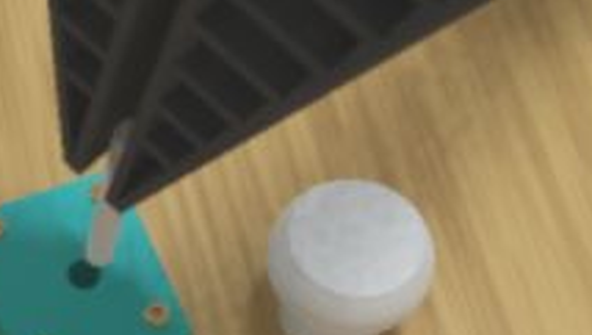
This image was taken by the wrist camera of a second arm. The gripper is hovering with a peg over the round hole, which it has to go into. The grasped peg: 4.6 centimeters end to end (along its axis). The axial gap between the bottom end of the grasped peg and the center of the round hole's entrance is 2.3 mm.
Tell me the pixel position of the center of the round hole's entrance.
(84, 274)

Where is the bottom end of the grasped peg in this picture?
(98, 254)

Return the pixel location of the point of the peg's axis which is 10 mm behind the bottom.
(104, 230)

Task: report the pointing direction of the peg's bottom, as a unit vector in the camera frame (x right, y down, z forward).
[-0.05, 0.35, 0.94]

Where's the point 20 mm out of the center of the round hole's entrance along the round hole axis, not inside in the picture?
(85, 219)

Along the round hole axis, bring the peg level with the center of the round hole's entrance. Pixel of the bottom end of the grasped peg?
(98, 260)

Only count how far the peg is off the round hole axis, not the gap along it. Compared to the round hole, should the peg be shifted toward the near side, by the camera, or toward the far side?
Toward the near side, 3.2 mm.

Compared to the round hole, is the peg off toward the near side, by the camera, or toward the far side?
Toward the far side, 3.2 mm.

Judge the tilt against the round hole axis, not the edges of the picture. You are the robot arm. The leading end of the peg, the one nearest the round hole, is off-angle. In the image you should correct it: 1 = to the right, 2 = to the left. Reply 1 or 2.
1
